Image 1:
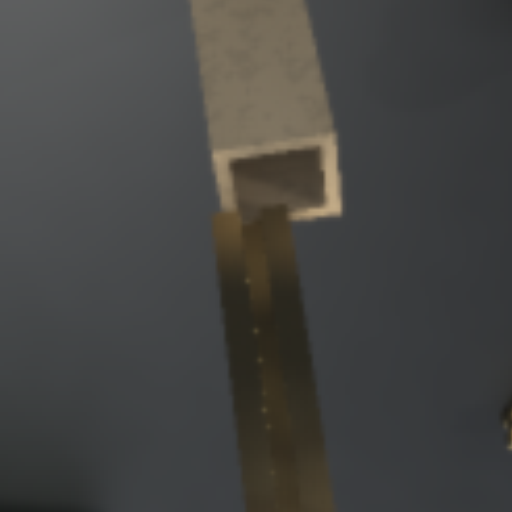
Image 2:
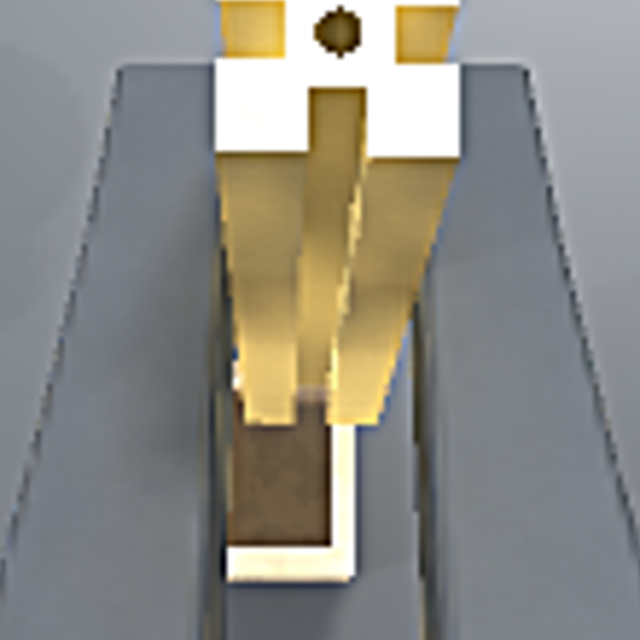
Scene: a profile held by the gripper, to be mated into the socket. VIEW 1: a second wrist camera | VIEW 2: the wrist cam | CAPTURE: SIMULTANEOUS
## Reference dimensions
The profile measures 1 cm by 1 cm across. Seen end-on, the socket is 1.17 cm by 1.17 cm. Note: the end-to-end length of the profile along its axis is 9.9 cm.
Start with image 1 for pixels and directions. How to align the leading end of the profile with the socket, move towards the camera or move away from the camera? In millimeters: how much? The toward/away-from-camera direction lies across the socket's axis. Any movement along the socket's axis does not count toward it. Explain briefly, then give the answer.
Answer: Leading end at (252, 231), socket at (278, 183)
Gap along the axis ≈ 0.6 mm
Pushed straight in, it lands at (251, 228)
Its miss has a component of 39.7 px away from the camera
Scale that way ≈ 5.0 px/mm
Offset = 39.7 / 5.0 = 7.9 mm
=> towards, 7.9 mm
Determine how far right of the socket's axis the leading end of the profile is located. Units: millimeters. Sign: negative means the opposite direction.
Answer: -4.5
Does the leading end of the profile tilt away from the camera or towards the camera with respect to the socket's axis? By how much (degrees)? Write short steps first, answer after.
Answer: If it were straight, the profile would be seen about 50° from end-on
It's seen about 52° from end-on
Its tail end leans 52 - 50 = 2° away from the camera, so its leading end points towards the camera
=> towards, 2°
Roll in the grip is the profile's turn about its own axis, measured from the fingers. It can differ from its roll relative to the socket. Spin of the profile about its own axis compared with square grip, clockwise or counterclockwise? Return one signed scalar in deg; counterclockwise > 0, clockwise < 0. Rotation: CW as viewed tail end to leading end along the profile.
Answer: -1
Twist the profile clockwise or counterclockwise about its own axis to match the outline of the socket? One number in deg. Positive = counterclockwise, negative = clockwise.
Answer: +1
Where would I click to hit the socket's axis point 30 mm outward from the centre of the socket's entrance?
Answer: (312, 375)
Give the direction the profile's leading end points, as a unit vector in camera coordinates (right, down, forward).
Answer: [-0.11, -0.89, 0.45]
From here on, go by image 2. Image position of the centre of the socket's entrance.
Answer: (254, 465)
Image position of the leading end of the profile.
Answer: (311, 357)
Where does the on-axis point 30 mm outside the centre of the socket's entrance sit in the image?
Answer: (243, 442)
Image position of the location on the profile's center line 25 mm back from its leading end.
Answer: (316, 307)
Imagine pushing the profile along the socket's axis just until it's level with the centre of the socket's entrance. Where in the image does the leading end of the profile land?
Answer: (311, 357)
